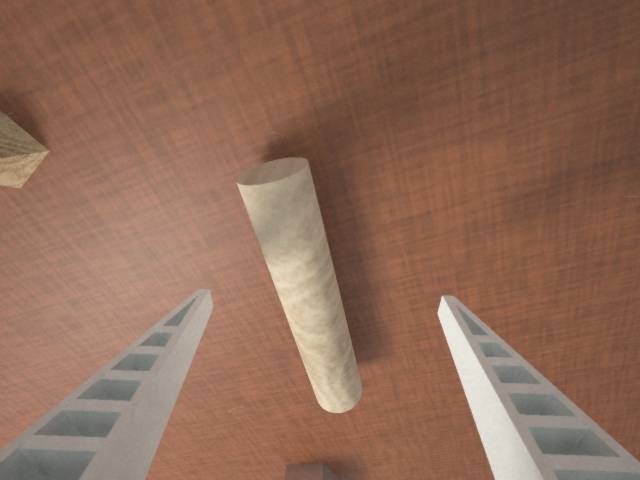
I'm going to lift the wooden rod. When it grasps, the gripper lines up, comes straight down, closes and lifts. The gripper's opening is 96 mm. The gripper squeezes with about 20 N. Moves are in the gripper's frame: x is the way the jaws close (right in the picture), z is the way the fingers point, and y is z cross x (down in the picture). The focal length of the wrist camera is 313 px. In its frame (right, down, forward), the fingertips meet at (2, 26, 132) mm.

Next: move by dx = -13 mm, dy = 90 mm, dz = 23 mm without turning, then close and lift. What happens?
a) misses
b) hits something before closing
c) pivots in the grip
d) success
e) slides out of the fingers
d
